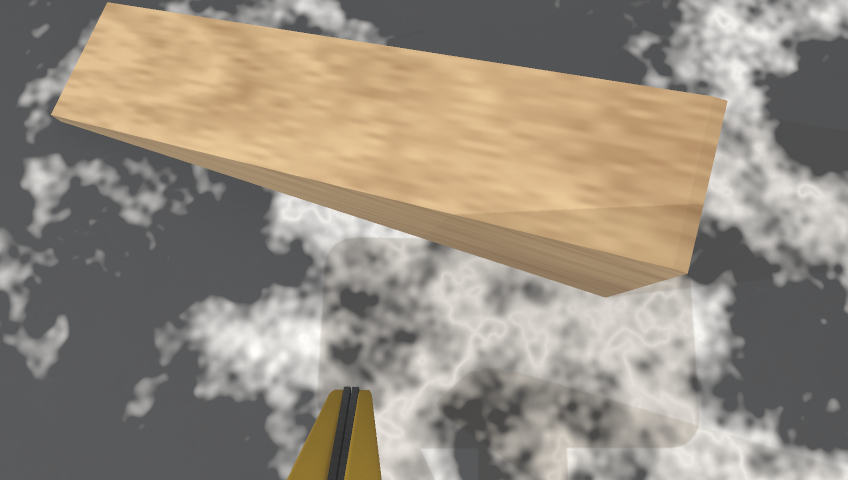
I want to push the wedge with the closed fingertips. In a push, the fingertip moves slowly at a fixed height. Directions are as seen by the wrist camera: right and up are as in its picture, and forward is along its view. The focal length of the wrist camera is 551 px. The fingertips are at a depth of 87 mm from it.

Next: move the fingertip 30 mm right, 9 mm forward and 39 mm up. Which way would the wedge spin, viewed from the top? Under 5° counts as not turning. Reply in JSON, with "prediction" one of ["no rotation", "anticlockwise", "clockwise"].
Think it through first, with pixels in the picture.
The push goes from [352, 405] to [531, 161].
In the picture, it goes mostly up.
The center of mass is at [423, 150].
The push's line passes right of the center of mass.
Pushing up, right of the center of mass, turns it counterclockwise.
Answer: {"prediction": "anticlockwise"}

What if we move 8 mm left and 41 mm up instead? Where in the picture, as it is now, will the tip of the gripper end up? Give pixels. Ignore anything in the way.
[302, 144]
